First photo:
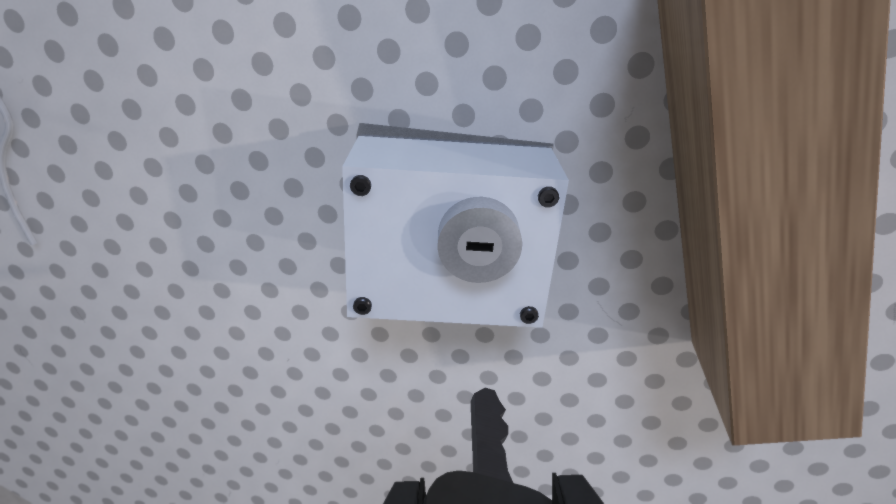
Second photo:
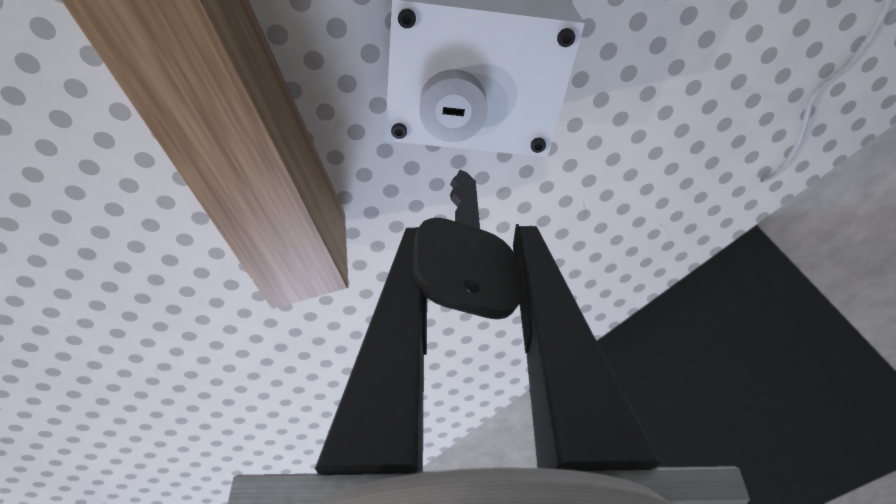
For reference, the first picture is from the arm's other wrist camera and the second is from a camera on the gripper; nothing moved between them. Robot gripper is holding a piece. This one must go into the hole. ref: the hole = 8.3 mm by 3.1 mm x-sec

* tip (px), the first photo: [488, 392]
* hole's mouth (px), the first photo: [479, 246]
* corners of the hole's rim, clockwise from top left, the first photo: [466, 241], [494, 243], [493, 251], [465, 250]
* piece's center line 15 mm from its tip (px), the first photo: [492, 443]
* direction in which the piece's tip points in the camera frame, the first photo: [0.01, -0.44, 0.90]
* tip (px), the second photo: [461, 173]
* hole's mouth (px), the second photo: [453, 111]
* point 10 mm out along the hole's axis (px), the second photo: [454, 124]
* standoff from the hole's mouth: 55.2 mm
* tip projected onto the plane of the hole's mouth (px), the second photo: [456, 92]
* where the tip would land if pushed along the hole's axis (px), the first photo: [477, 268]

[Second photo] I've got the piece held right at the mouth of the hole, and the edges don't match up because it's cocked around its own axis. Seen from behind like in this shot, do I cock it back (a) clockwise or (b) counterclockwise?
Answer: b

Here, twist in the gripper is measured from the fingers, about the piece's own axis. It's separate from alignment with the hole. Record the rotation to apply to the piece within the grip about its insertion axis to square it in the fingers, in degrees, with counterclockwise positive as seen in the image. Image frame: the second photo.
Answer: +23°

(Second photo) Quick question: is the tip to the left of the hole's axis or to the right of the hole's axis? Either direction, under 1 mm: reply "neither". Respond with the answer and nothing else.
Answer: right

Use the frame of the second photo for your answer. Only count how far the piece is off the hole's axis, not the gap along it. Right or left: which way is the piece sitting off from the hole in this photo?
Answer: right

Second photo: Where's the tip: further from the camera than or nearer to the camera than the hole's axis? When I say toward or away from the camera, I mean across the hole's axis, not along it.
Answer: nearer

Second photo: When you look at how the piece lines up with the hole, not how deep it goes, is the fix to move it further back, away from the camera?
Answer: Yes

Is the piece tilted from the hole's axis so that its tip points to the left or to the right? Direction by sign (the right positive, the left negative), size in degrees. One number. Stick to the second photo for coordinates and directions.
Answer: 0

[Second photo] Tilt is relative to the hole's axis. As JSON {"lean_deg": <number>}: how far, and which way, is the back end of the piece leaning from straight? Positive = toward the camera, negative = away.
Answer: {"lean_deg": -2}

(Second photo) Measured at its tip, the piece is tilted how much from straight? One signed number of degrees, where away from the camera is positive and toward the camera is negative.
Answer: -2°

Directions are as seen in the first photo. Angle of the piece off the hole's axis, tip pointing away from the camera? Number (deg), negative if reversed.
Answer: 2
